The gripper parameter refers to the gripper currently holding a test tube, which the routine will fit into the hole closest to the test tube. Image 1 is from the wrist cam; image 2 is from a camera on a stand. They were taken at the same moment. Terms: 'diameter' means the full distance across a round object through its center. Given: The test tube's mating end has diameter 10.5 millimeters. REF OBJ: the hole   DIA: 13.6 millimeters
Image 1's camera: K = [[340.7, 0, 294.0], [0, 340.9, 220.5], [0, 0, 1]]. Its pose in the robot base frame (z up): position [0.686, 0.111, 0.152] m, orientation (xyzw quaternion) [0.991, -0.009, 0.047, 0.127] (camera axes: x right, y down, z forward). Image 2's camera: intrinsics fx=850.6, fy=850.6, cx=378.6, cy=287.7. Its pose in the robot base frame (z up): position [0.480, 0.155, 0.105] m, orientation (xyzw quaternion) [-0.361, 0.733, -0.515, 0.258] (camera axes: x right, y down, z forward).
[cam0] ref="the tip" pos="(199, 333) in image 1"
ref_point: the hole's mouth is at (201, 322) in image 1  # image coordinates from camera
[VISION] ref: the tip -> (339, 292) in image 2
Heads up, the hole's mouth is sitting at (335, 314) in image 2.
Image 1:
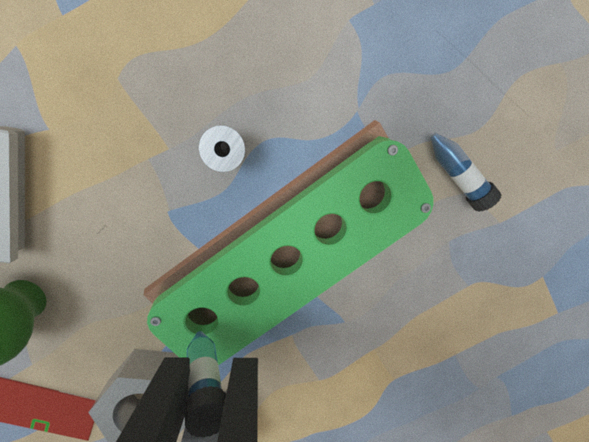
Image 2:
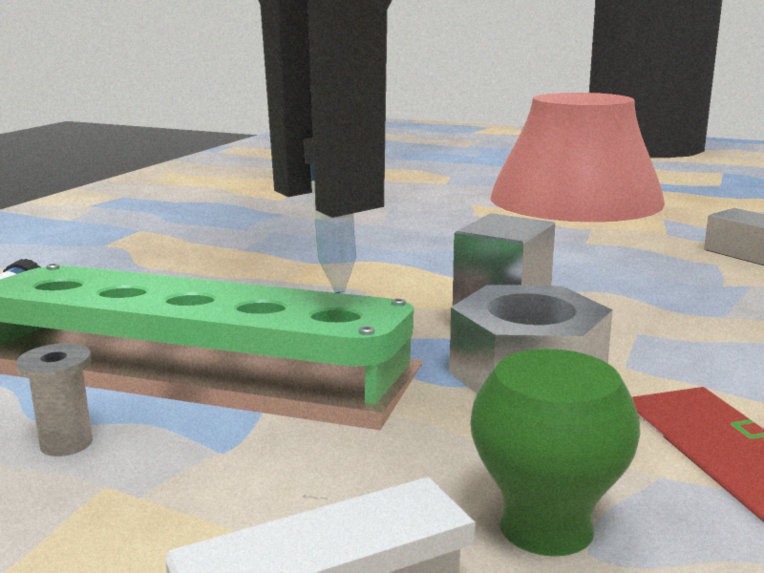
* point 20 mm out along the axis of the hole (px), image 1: (195, 355)
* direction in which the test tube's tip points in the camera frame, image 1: [-0.31, -0.32, 0.90]
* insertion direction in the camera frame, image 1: [-0.15, -0.32, 0.93]
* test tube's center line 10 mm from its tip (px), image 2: (337, 255)
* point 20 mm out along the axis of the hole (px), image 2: (336, 242)
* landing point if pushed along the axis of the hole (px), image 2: (339, 314)
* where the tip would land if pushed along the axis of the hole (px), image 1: (201, 324)
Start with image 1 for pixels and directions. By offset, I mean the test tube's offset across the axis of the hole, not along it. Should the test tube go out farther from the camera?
No
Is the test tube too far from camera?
Yes
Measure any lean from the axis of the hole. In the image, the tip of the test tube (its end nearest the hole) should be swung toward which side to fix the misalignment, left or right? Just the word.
right
